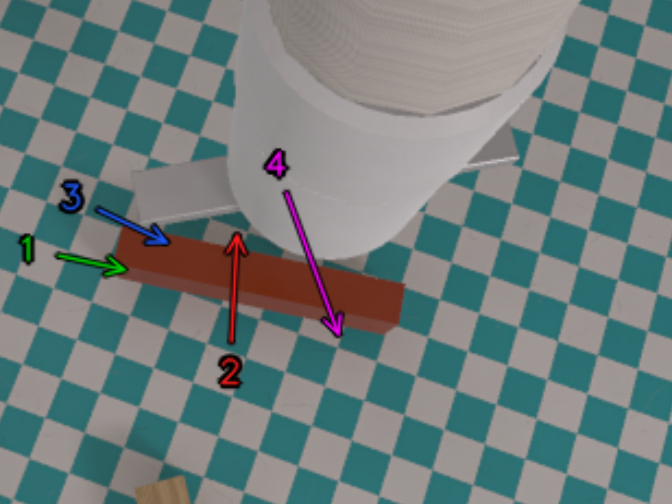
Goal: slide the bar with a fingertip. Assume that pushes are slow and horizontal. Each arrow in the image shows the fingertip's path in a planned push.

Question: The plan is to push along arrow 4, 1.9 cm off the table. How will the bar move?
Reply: It slides, and turns clockwise by about 25° (seen from above).
